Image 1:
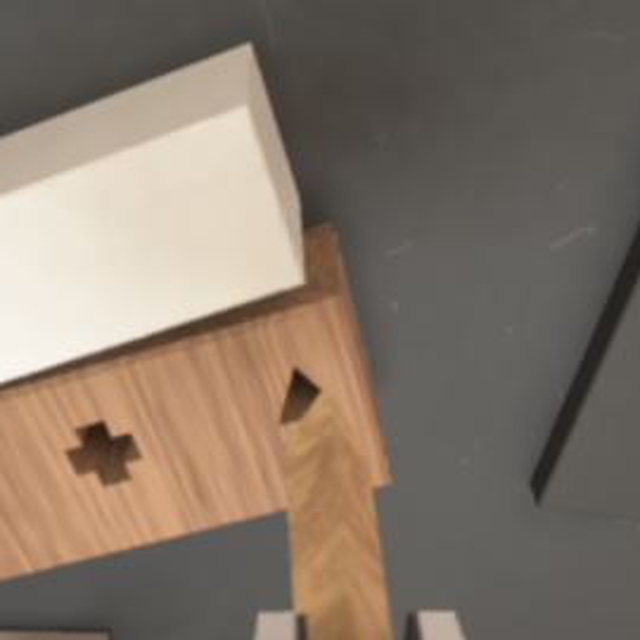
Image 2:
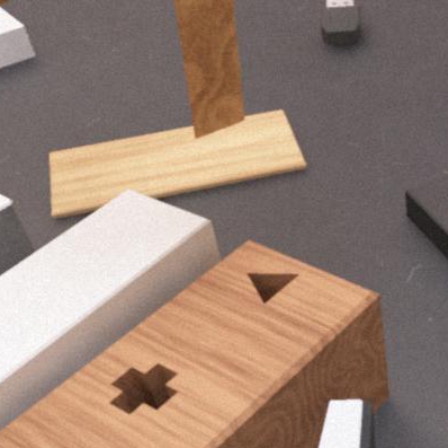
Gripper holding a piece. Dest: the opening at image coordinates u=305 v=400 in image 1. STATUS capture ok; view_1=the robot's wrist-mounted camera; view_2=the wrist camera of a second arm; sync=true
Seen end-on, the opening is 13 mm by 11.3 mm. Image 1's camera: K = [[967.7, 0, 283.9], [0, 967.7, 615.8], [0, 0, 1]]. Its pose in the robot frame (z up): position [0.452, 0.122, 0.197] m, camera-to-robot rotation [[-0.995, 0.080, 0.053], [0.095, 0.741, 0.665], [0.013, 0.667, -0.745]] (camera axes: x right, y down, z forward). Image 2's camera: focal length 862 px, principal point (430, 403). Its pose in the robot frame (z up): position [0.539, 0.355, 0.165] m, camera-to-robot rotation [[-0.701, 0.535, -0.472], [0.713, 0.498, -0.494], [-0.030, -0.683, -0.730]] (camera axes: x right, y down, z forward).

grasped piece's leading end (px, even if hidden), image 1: (325, 420)
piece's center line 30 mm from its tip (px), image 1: (340, 569)
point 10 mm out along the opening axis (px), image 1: (306, 428)
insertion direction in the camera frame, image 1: [-0.01, -0.67, 0.74]
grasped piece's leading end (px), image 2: (212, 123)
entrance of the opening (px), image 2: (270, 283)
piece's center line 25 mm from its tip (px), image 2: (197, 13)
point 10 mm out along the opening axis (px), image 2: (263, 249)
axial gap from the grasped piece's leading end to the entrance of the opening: 0.0341 m
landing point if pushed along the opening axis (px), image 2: (241, 250)
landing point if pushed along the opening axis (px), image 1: (316, 320)
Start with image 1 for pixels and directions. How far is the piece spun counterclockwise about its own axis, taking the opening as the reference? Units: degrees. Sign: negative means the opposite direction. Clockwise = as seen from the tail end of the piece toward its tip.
-17
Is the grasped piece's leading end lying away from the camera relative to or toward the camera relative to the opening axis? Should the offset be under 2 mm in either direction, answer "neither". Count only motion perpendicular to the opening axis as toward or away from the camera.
toward
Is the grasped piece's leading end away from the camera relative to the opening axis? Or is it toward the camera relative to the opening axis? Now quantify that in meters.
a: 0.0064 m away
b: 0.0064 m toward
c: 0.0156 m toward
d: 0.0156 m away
c
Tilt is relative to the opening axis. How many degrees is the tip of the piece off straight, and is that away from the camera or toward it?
9°, toward the camera
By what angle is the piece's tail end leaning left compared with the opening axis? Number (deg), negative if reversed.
-1
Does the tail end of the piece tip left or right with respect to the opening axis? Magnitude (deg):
right, 1°
